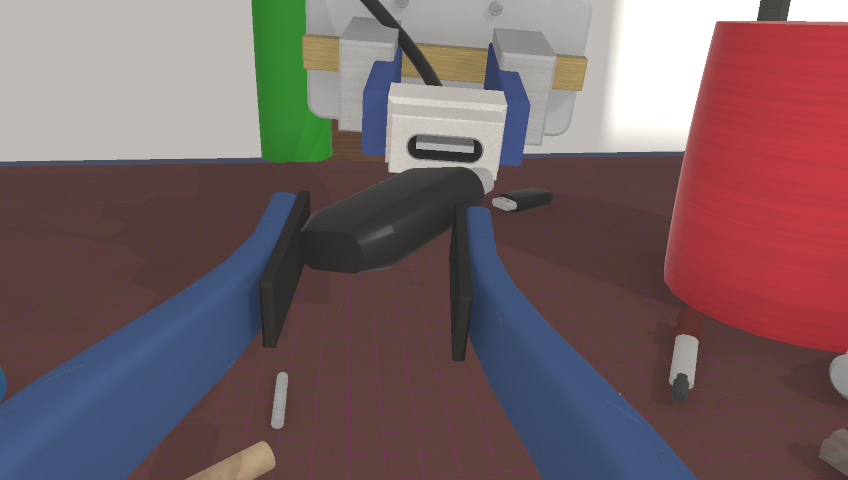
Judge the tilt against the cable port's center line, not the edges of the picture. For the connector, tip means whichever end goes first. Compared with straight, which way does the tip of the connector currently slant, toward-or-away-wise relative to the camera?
Away from the camera
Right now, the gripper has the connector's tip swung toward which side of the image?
Right
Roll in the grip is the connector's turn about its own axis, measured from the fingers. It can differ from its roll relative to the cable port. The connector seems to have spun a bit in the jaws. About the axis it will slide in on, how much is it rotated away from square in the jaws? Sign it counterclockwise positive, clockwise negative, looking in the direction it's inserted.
18°
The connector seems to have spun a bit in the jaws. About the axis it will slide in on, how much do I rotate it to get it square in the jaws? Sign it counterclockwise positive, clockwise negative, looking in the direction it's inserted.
-18°
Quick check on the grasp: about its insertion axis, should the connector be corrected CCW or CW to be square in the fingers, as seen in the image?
CW
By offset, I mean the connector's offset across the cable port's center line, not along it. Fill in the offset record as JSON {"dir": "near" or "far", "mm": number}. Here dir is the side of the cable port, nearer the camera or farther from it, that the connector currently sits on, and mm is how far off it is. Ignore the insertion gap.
{"dir": "far", "mm": 1}
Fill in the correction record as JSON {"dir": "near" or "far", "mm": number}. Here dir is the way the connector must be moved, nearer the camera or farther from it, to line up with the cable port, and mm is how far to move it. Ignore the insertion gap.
{"dir": "near", "mm": 1}
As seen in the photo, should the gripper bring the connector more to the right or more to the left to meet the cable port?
It should bring it more to the left.
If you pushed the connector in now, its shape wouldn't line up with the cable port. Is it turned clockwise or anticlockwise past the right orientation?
It's turned anticlockwise past it.
